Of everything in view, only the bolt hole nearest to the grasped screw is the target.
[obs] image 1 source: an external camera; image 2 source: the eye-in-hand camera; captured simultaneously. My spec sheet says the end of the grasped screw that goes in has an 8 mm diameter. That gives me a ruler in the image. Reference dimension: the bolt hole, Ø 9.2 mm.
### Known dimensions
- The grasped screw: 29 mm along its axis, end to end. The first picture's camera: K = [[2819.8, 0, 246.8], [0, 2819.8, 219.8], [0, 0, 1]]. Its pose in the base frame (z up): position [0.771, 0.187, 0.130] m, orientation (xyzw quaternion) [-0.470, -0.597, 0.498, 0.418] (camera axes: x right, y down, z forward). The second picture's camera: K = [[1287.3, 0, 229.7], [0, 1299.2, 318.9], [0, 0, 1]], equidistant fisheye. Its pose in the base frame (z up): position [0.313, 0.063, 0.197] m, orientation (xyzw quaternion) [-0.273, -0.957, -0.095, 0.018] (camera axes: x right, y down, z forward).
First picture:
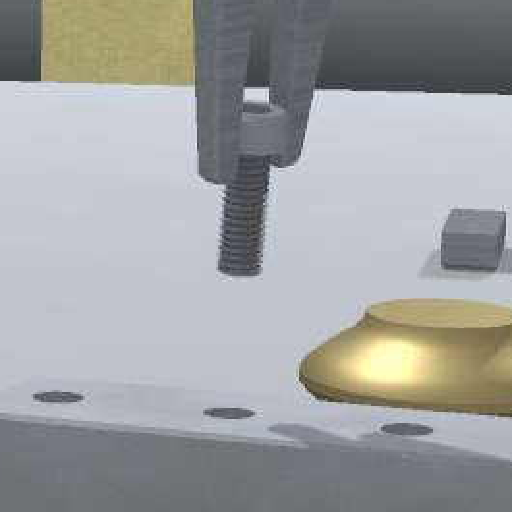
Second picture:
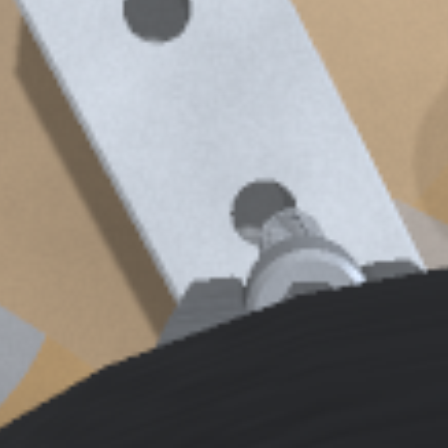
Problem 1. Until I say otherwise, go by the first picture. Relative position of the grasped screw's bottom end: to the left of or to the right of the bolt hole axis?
right
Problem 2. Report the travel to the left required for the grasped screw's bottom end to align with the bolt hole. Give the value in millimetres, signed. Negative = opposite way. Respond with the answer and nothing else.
0.9
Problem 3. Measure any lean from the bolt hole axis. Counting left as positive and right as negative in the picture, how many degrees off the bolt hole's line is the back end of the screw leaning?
-3°
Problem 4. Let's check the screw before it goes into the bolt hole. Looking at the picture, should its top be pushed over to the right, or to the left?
Left
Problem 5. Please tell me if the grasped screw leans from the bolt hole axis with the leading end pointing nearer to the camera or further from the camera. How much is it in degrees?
8 degrees further
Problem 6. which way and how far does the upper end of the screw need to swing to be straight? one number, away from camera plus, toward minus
+8°
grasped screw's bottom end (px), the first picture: [239, 270]
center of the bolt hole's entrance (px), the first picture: [229, 413]
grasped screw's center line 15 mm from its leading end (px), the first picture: [246, 187]
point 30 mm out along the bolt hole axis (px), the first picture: [234, 242]
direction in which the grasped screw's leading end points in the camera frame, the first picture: [-0.08, 0.95, 0.29]
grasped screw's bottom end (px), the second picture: [290, 241]
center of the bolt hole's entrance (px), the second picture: [264, 213]
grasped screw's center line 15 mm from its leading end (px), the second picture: [299, 275]
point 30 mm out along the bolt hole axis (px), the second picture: [293, 237]
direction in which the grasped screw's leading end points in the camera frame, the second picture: [-0.02, -0.30, 0.95]
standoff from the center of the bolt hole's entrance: 25.1 mm
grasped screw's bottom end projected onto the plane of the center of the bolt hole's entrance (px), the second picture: [266, 220]
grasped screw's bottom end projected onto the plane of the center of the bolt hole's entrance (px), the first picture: [234, 413]
